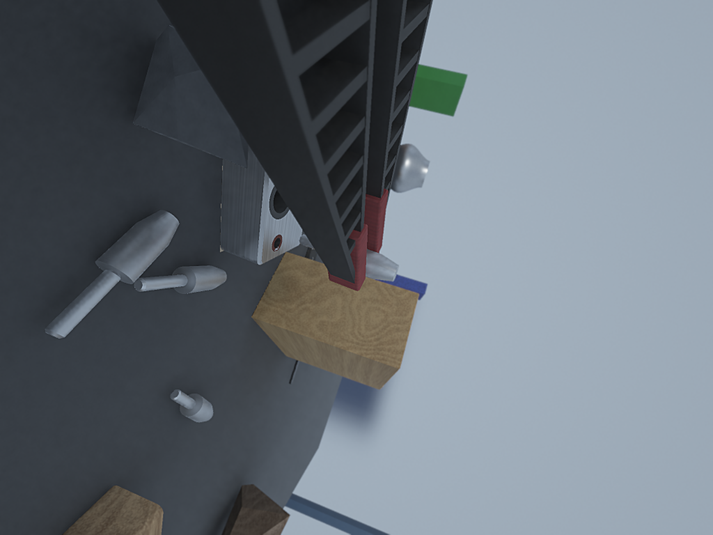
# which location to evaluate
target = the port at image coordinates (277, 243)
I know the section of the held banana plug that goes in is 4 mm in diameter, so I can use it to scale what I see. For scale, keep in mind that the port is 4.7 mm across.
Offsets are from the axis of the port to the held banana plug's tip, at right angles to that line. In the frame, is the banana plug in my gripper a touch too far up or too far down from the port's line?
up
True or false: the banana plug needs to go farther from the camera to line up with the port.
True
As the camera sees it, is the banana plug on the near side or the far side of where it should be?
the near side
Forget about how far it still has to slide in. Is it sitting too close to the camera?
Yes
